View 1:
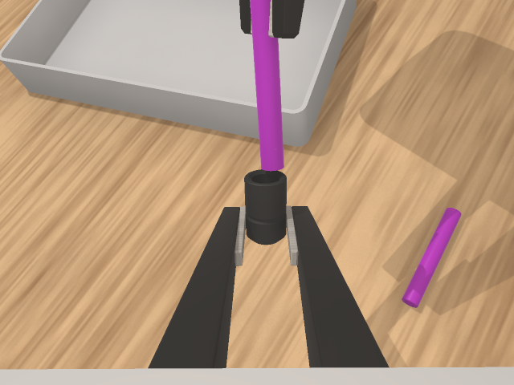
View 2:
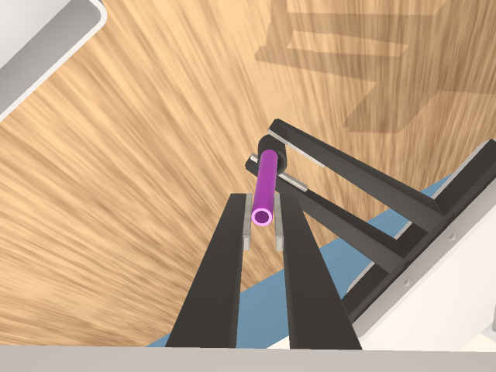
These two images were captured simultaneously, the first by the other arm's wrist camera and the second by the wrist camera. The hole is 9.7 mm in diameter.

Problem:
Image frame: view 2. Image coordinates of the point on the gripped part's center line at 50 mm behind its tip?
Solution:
x=262, y=210
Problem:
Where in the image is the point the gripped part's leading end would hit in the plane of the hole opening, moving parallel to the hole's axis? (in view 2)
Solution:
x=269, y=155
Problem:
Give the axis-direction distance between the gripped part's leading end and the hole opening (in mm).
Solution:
2.1 mm
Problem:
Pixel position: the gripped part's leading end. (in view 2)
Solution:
x=269, y=157
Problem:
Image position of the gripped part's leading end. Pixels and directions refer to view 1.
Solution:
x=272, y=167
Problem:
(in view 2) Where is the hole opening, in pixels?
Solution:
x=272, y=163
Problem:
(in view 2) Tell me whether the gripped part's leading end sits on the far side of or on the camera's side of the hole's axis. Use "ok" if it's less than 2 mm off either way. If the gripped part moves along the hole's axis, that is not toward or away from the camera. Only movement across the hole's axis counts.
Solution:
Camera's side
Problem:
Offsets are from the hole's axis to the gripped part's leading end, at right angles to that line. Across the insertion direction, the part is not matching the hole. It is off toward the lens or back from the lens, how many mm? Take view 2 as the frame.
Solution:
Toward the lens, 4.0 mm.
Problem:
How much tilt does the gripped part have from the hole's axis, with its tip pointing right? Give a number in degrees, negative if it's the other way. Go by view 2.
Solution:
4
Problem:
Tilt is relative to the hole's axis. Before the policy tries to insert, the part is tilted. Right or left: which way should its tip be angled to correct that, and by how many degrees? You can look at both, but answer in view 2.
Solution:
Left, 4 degrees
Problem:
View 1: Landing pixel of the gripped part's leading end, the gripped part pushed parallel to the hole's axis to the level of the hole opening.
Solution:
x=272, y=172
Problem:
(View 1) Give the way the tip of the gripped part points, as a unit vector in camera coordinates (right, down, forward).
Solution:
[0.07, 0.92, 0.38]
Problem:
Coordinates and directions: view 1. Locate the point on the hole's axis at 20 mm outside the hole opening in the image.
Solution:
x=264, y=119
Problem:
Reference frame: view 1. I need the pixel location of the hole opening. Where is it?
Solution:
x=265, y=176
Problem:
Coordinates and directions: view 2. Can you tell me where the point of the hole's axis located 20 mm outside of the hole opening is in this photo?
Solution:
x=273, y=181
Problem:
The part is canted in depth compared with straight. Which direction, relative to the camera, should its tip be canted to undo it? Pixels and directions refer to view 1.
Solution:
Away from the camera
